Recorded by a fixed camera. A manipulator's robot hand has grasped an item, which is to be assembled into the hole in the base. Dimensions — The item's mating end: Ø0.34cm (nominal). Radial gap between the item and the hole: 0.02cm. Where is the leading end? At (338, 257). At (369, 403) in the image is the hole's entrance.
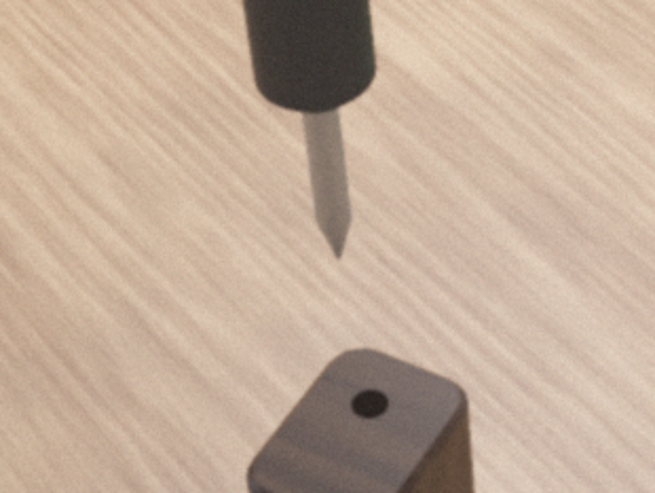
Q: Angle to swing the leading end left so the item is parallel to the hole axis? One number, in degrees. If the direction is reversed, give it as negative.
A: 1
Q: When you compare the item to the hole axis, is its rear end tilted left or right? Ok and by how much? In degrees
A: Left, 1 degree
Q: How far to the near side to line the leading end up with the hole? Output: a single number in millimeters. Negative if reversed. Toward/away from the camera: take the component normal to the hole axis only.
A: 1.5
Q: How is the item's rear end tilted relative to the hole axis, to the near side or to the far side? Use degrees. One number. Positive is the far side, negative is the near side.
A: 0
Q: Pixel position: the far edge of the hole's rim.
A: (368, 389)
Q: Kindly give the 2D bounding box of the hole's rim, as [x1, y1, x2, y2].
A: [350, 389, 388, 418]
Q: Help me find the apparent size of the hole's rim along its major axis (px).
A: 38 px
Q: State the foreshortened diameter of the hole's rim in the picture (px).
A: 29 px
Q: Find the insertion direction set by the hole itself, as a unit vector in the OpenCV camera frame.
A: [0.08, 0.77, 0.63]
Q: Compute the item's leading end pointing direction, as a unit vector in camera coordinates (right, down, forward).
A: [0.09, 0.77, 0.63]
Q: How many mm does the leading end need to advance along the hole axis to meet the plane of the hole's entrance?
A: 19.3 mm
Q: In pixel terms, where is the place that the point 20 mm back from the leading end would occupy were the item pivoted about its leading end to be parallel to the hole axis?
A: (320, 100)
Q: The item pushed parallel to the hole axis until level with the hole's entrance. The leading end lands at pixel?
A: (354, 393)
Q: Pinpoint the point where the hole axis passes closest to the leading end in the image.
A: (354, 267)
